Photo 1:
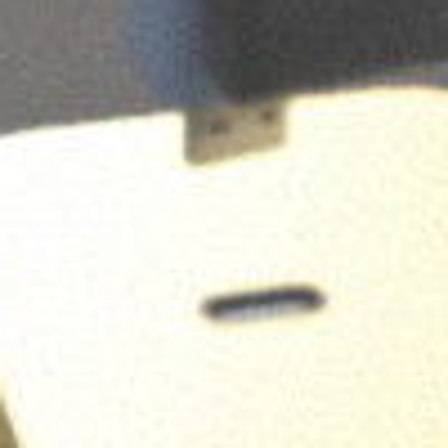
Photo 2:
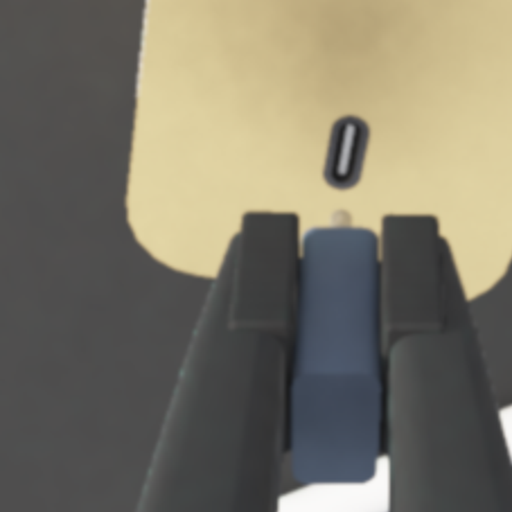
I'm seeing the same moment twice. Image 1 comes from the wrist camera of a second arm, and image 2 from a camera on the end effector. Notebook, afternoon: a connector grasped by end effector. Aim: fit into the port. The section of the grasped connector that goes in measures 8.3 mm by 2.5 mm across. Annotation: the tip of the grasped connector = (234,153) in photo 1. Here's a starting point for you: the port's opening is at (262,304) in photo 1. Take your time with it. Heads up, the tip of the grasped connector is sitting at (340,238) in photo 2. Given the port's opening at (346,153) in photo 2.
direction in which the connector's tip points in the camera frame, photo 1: [-0.05, 0.69, 0.72]
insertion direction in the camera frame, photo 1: [-0.07, 0.70, 0.71]
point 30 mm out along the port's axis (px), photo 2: (341,310)
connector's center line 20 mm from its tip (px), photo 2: (337,357)
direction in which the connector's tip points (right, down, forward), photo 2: [-0.04, -0.54, 0.84]
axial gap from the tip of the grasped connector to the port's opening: 13.4 mm
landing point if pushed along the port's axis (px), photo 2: (342,173)
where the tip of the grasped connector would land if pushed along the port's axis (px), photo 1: (225,310)

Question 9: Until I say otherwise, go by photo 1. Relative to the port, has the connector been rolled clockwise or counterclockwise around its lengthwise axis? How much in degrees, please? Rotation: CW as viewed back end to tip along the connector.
8 deg counterclockwise

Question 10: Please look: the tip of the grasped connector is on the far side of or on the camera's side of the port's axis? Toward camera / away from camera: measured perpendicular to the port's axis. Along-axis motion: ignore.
camera's side

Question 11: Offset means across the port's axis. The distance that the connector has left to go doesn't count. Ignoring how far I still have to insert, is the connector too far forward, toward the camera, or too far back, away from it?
It's too far forward.

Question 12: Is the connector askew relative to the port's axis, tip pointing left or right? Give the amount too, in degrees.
1 deg right

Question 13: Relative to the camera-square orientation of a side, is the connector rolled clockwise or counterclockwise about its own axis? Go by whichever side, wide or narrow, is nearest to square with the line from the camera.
counterclockwise

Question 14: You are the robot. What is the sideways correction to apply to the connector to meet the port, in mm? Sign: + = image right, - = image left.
+2.7 mm

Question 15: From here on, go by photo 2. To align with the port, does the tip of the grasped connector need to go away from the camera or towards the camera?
towards
